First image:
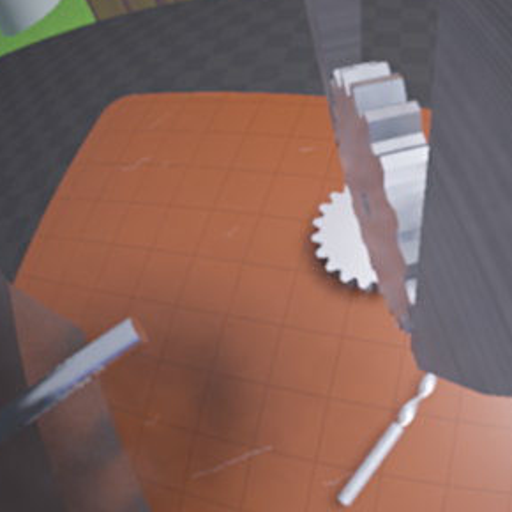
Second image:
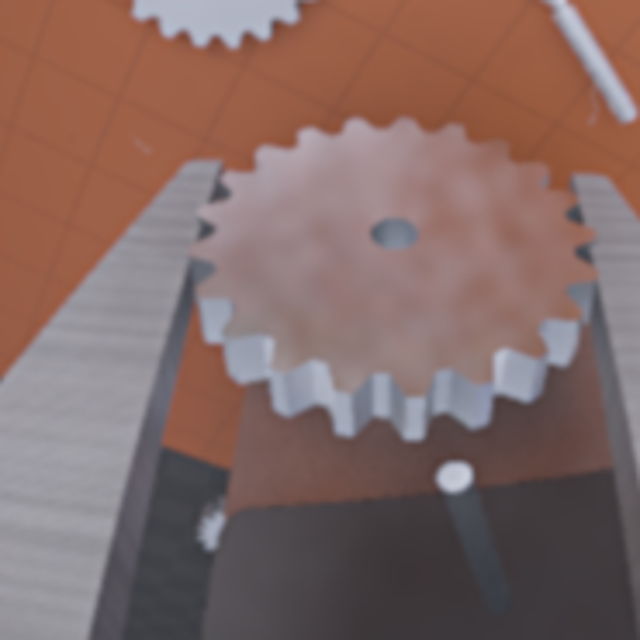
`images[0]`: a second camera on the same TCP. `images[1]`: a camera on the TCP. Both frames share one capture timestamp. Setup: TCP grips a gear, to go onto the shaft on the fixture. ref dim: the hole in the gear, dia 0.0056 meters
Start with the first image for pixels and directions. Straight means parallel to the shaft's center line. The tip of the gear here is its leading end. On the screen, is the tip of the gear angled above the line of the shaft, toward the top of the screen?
Yes
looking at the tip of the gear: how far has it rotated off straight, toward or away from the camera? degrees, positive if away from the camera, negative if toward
+8°
